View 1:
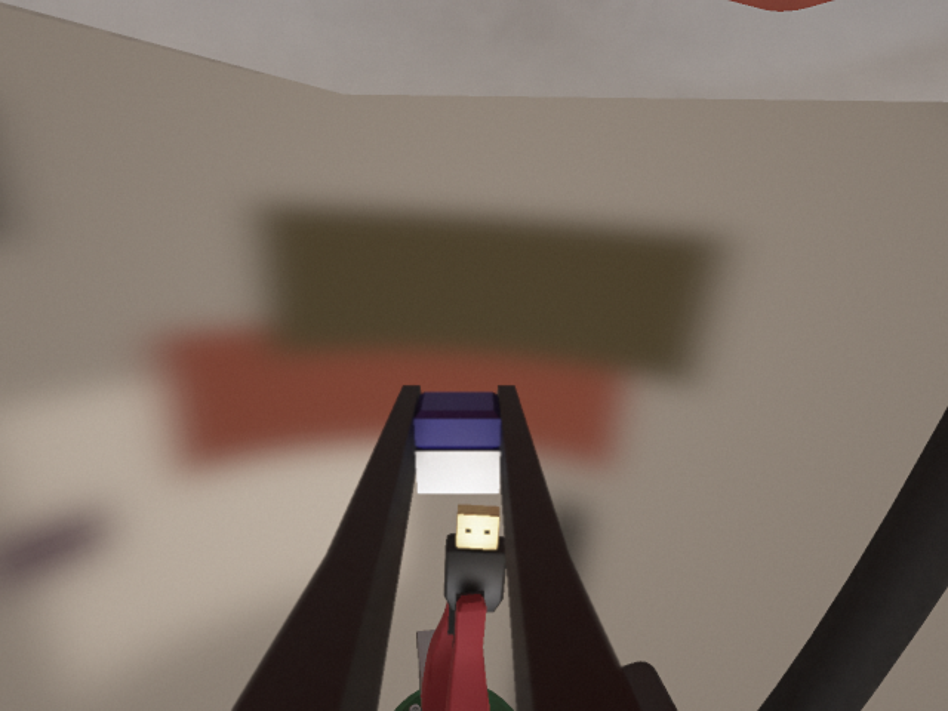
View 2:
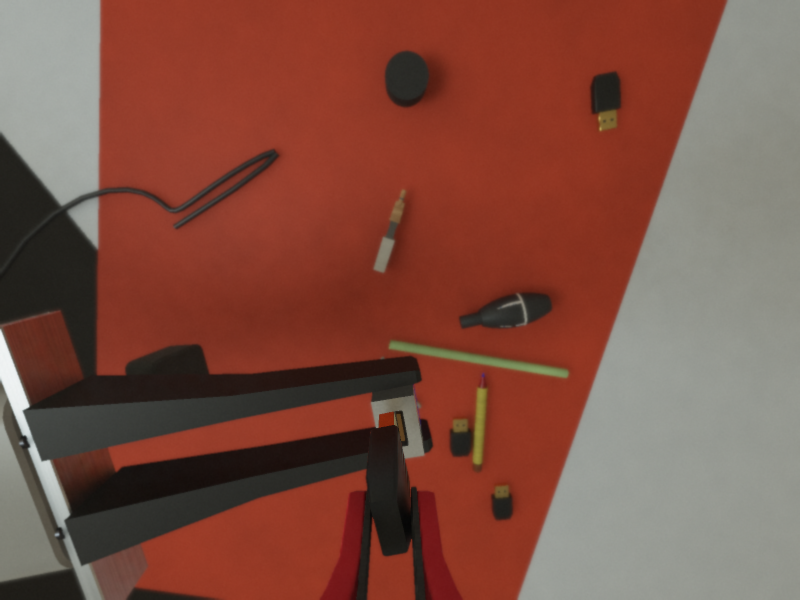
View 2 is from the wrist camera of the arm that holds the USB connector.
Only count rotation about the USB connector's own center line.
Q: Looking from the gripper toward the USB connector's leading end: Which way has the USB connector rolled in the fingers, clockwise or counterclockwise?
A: Counterclockwise
